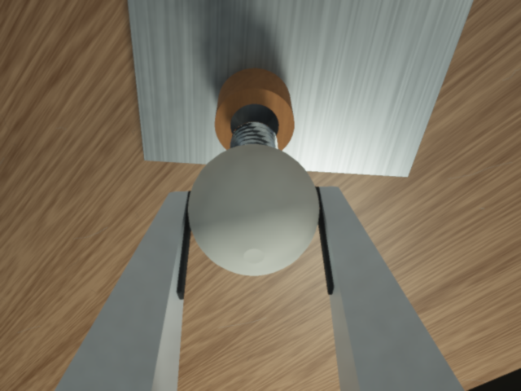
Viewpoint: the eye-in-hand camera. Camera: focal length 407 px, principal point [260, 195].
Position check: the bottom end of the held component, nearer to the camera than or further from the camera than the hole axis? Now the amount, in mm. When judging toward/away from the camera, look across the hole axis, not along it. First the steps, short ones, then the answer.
Leading end at [253, 141], hole at [254, 126]
Gap along the axis ≈ 6.7 mm
Pushed straight in, it lands at [253, 132]
Its miss has a component of 5.8 px further from the camera
Scale that way ≈ 2.39 px/mm
Offset = 5.8 / 2.39 = 2.4 mm
So: 2.4 mm further

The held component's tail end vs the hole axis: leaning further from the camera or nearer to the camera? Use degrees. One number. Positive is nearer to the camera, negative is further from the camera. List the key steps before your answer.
Leading end at [253, 141]
50 mm back along its center line: [253, 236]
If it were straight, that would be at [253, 236]
The difference has a component of 0.0 px further from the camera
At about 2.76 px/mm, that's 0.0 / 2.76 = 0.0 mm
Its tail end leans asin(0.0 / 50) = 0° that way
So: 0

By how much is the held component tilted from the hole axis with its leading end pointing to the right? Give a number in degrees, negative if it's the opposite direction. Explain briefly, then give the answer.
Leading end at [253, 141]
50 mm back along its center line: [253, 236]
If it were straight, that would be at [253, 236]
The difference has a component of 0.0 px to the left
At about 3.78 px/mm, that's 0.0 / 3.78 = 0.0 mm
Its tail end leans asin(0.0 / 50) = 0° that way
So: 0

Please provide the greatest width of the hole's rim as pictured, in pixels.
49

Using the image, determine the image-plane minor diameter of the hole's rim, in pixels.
43

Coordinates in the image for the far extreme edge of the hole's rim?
[254, 147]

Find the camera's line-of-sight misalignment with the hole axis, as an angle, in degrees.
28

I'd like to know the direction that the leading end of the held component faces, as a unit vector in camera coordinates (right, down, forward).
[-0.02, -0.61, 0.79]

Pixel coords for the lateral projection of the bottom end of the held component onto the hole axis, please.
[254, 135]
